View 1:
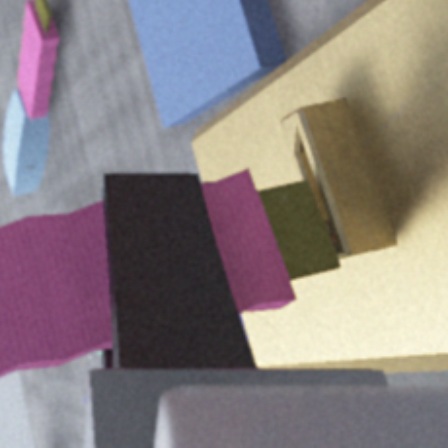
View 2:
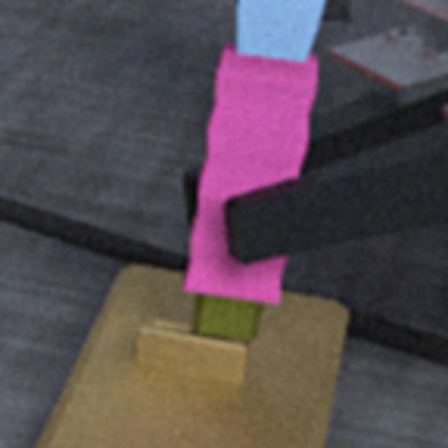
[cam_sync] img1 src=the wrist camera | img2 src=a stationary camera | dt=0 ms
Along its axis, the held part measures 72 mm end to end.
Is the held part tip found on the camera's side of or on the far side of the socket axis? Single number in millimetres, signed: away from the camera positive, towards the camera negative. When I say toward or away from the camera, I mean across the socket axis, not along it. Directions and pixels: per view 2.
-0.2

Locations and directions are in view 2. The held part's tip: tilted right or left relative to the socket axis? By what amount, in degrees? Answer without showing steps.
0.0°

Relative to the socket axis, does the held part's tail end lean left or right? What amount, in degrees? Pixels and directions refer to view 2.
0.0°

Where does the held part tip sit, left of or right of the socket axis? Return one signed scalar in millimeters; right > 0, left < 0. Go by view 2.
3.4

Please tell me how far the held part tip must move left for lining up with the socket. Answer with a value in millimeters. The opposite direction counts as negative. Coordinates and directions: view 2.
3.4

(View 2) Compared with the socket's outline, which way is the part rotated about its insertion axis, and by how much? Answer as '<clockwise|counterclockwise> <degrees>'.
counterclockwise 7.2

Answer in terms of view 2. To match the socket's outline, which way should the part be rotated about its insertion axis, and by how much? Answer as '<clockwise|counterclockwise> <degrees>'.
clockwise 7.2
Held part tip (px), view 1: (322, 224)
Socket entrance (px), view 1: (310, 185)
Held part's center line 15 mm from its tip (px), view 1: (161, 262)
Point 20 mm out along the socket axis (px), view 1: (96, 233)
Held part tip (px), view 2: (224, 335)
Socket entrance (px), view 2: (195, 331)
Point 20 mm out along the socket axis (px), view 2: (220, 172)
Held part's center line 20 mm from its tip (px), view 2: (249, 176)
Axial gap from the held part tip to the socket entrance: 0.2 mm
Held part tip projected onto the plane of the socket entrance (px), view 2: (223, 336)
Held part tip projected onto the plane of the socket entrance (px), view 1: (323, 224)
